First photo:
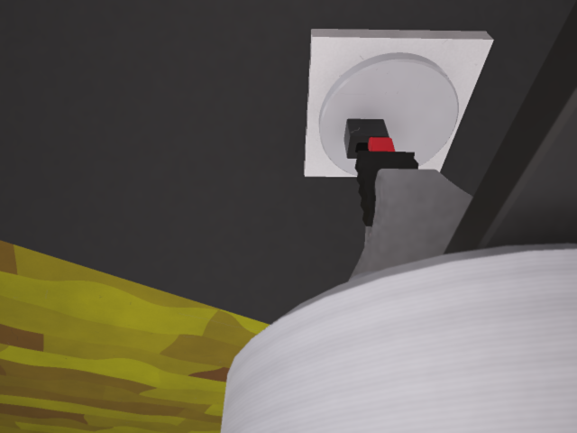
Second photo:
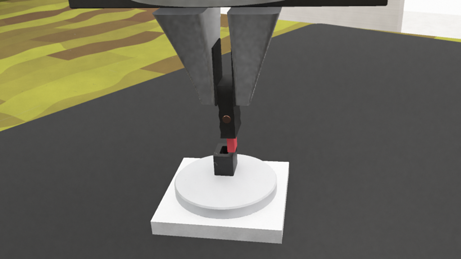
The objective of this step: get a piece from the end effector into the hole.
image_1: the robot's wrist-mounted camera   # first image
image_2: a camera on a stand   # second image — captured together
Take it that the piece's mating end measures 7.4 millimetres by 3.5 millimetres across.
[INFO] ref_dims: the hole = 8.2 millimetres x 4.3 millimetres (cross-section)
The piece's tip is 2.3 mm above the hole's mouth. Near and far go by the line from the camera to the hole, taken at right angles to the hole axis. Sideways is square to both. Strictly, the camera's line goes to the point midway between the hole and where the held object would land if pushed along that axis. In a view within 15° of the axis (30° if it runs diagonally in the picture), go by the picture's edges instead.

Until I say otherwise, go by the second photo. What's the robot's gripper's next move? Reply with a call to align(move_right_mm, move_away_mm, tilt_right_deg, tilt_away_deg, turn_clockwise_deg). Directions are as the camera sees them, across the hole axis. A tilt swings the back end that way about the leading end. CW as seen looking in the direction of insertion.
align(-3.5, 3.7, 1, -1, 0)
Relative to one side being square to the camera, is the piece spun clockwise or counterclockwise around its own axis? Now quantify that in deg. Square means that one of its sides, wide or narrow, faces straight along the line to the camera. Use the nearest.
Unclear from this view: somewhere between 27° clockwise and 3° counterclockwise. I'd look again from closer, or from another side.
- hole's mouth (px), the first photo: (367, 147)
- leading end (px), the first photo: (379, 141)
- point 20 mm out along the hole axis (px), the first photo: (376, 186)
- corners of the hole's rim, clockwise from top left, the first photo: (356, 142), (380, 142), (378, 153), (354, 152)
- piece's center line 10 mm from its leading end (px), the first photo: (384, 160)
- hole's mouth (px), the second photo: (225, 149)
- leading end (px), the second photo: (232, 148)
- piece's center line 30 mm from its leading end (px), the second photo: (228, 89)
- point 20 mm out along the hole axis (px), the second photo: (222, 112)
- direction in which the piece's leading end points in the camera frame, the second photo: [0.06, 0.91, 0.41]
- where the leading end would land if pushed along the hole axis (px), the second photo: (232, 153)
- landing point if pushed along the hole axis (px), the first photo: (378, 137)
